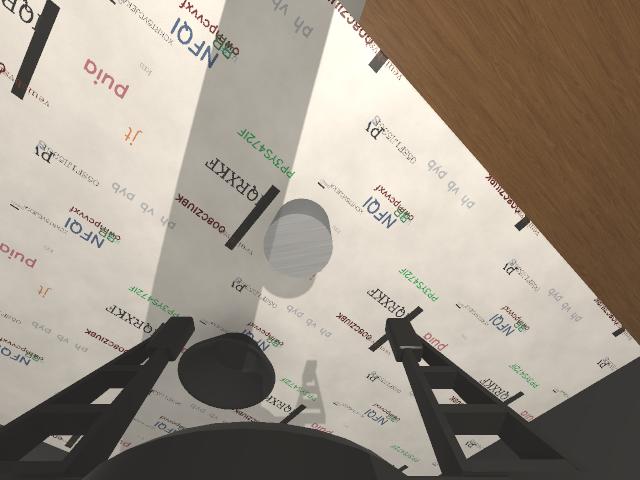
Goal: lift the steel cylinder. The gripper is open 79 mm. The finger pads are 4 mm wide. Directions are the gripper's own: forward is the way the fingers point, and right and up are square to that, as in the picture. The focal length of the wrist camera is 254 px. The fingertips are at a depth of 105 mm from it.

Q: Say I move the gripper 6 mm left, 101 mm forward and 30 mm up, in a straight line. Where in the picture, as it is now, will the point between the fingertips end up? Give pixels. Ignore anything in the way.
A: (294, 201)

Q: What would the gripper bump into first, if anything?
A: Nothing

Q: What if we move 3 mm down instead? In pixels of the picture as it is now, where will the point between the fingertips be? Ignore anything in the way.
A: (290, 330)

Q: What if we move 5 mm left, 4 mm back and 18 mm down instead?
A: (279, 365)
